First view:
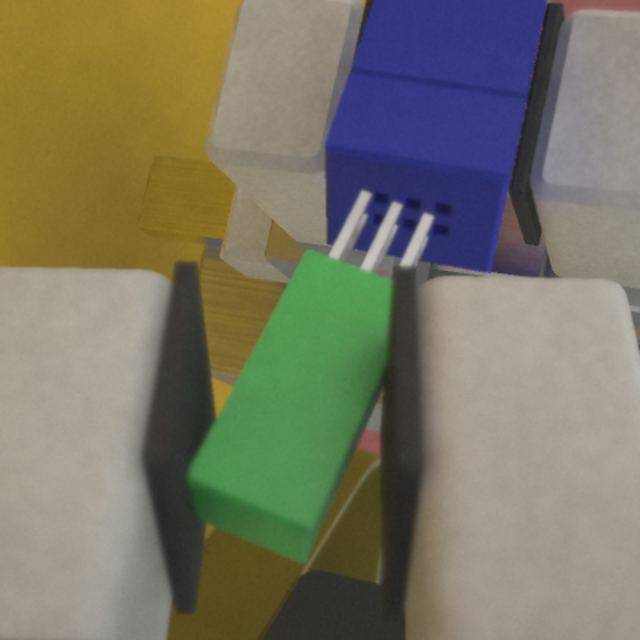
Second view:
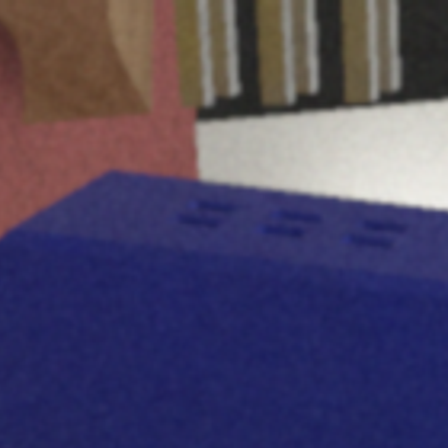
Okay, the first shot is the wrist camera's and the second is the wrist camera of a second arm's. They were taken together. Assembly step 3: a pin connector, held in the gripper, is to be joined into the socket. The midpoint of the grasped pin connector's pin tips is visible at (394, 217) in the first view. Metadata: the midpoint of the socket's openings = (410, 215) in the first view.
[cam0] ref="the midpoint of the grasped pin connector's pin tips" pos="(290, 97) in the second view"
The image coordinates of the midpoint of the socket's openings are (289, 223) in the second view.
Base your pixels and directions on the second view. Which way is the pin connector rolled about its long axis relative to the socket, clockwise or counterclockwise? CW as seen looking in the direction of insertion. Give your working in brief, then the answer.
Across its tip, its midline runs from (198, 99) to (385, 94)
Matched to the socket, that would run from (195, 101) to (387, 93)
So it's rolled about 6° clockwise
Answer: clockwise
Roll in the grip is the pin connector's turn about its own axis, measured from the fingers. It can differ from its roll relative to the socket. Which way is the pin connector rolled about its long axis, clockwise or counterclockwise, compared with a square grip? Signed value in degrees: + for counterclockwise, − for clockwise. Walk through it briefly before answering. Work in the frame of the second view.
Across its tip, its midline runs from (198, 99) to (385, 94)
Square in the fingers, that would run from (195, 100) to (387, 93)
So it's rolled about 5° clockwise
Answer: -5
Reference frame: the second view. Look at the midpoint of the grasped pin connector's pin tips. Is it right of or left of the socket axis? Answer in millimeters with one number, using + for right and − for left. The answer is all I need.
-0.3
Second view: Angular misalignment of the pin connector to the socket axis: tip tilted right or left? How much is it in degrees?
8° right
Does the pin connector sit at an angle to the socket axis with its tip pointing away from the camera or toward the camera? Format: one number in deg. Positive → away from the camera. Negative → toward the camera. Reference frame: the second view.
-1
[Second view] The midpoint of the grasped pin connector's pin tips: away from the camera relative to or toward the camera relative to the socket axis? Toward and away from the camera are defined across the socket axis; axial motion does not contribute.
away
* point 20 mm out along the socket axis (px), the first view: (355, 421)
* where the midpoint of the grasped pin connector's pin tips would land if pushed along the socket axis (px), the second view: (281, 203)
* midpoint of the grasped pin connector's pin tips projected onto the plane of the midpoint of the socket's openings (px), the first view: (402, 187)
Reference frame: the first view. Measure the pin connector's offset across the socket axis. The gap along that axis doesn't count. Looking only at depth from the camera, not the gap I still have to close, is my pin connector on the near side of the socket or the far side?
It's on the near side.
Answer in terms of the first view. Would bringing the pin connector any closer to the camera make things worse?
Yes
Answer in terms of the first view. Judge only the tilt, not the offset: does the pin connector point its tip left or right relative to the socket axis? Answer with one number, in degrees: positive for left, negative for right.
-8
